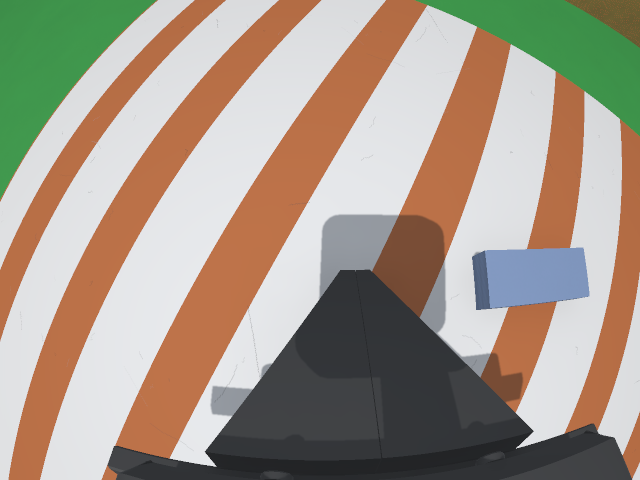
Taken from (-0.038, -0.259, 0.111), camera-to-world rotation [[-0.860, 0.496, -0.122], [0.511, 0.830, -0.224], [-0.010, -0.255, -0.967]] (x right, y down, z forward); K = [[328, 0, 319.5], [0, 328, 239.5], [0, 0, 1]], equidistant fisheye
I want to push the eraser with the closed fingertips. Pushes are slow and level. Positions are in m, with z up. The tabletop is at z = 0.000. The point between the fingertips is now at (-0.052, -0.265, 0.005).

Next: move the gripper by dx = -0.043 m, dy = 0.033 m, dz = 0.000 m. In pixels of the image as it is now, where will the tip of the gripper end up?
(500, 299)

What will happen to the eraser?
It slides, and turns counterclockwise by about 15° (seen from above).

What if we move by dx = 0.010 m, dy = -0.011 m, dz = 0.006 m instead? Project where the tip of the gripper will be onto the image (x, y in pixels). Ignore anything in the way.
(310, 270)

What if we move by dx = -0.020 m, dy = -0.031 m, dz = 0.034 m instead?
(364, 130)

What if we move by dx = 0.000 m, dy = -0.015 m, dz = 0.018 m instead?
(332, 233)

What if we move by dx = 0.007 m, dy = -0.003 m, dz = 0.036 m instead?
(333, 273)
